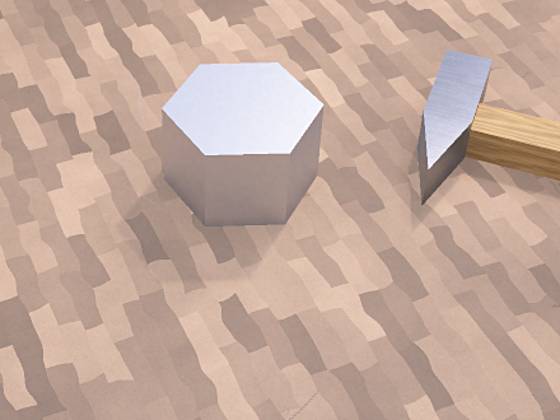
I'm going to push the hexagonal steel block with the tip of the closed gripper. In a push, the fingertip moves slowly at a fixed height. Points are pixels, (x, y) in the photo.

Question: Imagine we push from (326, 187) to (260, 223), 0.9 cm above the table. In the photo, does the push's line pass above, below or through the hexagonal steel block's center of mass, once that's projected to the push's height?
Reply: Below it

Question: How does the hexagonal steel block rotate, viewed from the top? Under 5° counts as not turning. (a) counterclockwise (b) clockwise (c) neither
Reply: b
